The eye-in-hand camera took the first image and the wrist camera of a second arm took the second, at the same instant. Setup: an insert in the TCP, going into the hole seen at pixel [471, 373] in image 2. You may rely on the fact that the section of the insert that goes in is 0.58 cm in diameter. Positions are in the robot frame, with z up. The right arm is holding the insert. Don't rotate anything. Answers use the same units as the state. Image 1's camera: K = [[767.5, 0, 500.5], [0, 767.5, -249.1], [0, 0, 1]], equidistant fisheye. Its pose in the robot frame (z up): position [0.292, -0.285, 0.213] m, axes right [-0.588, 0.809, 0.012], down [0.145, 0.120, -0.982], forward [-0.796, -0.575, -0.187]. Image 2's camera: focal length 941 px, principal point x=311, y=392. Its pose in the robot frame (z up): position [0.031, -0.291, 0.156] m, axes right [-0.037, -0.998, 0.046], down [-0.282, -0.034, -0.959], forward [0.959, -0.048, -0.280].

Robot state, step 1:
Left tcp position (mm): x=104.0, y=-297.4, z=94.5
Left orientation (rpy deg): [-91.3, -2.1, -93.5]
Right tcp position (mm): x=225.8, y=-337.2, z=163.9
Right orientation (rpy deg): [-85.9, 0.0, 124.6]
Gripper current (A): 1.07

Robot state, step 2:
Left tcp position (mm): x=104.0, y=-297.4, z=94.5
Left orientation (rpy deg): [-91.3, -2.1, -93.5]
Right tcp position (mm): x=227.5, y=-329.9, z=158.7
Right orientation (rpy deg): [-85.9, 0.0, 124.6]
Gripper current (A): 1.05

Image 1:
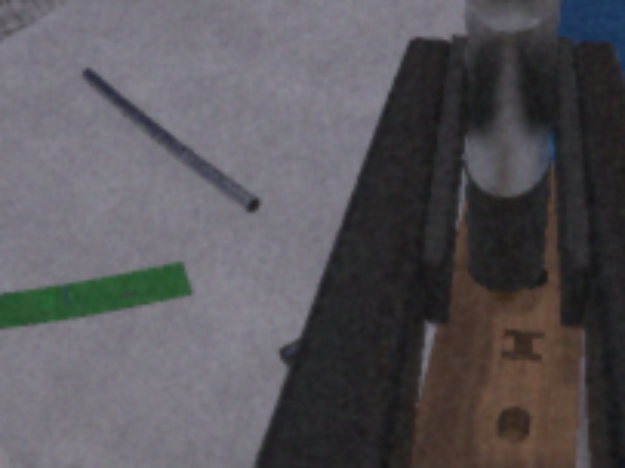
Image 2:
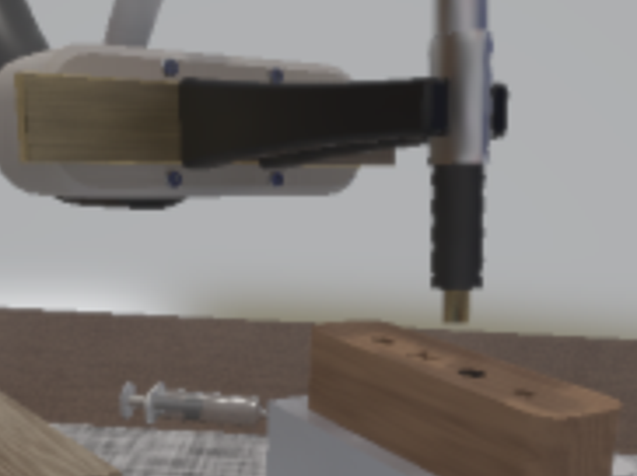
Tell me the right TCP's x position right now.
227.5
